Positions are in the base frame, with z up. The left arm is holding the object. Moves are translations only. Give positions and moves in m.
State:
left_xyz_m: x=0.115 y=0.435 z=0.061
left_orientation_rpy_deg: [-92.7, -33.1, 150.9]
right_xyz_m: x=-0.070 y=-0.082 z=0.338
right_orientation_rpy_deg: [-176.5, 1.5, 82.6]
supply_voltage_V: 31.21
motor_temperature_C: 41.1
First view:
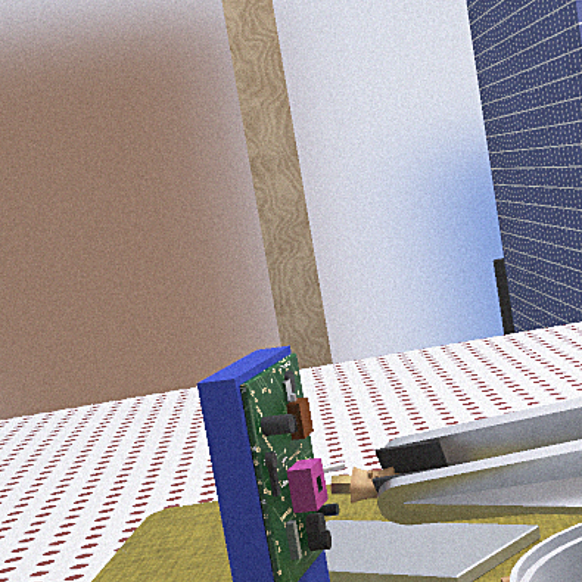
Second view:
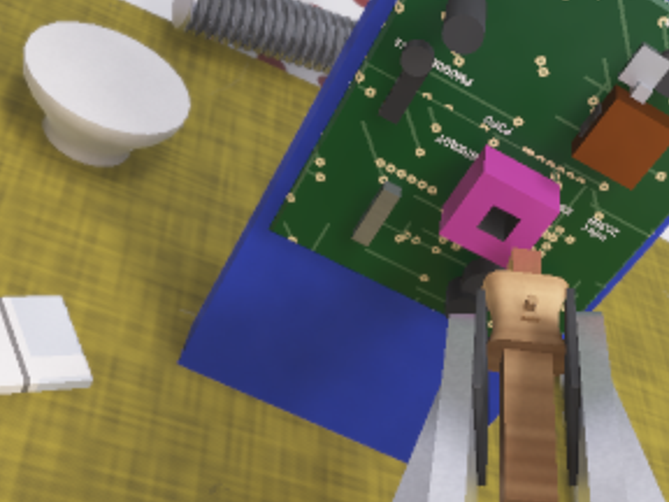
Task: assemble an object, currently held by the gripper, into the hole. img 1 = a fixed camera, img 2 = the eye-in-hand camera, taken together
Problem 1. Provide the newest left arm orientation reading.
[-92.7, -33.1, 150.9]
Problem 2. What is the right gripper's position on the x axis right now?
-0.070 m
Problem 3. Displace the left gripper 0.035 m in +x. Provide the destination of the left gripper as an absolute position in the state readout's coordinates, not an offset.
x=0.150 y=0.435 z=0.061
